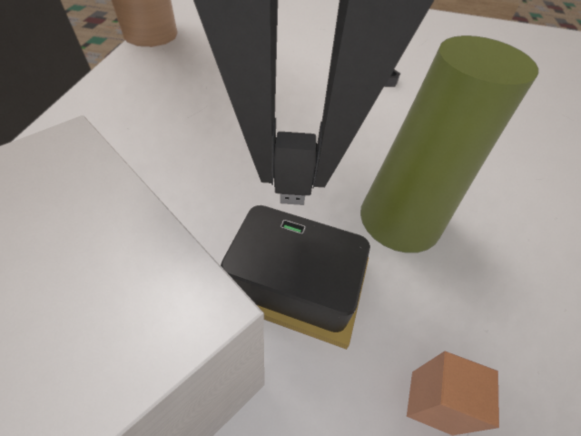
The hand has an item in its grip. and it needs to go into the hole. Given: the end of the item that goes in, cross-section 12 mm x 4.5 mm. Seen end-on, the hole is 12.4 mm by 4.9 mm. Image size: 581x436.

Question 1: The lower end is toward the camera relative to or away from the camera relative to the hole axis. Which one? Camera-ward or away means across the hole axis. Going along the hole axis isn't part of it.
toward
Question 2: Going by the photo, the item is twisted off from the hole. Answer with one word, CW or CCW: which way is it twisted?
CCW
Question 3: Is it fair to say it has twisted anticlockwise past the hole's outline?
Yes
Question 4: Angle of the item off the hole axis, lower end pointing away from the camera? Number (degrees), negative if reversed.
+7
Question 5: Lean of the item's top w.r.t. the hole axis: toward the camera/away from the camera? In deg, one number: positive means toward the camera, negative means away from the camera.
+7
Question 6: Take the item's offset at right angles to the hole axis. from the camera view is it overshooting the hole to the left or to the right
to the left
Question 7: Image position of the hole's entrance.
(293, 226)
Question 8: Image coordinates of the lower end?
(292, 200)
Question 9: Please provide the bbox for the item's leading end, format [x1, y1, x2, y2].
[280, 196, 304, 205]
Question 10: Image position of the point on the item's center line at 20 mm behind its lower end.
(293, 176)
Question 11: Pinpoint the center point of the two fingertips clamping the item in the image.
(293, 177)
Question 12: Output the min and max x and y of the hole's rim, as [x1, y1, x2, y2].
[281, 220, 304, 233]
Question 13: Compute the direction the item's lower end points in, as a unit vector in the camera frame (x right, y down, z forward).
[-0.03, 0.50, 0.87]
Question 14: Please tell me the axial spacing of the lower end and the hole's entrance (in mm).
25.2
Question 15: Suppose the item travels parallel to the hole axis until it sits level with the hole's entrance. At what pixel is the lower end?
(289, 229)
